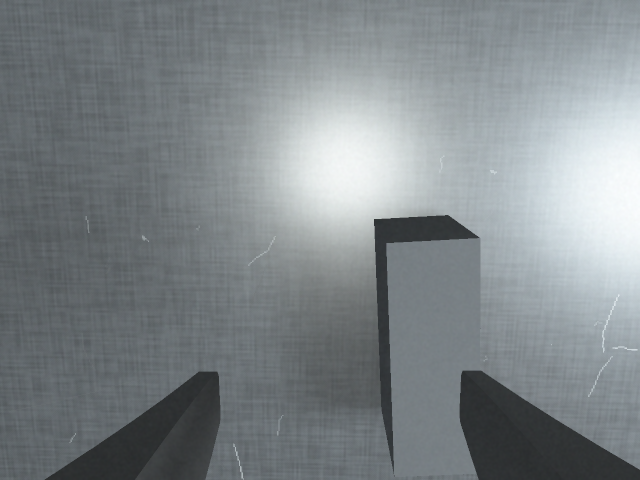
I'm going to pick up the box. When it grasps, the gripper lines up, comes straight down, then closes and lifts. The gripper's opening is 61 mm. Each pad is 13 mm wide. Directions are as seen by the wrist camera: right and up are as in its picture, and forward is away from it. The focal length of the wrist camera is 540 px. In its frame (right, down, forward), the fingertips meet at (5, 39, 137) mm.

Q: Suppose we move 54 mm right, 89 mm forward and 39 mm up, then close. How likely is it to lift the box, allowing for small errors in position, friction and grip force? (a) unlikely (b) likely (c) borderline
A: a

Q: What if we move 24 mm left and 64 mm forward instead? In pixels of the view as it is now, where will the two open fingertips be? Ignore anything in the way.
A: (186, 345) and (350, 345)

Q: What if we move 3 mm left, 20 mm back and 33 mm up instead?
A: (190, 271) and (470, 269)

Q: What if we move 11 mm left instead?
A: (175, 394) and (415, 394)

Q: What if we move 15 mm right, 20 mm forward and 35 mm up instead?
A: (282, 256) and (493, 255)

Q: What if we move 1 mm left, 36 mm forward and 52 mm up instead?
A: (236, 201) and (426, 200)

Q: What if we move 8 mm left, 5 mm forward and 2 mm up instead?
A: (193, 380) and (425, 379)
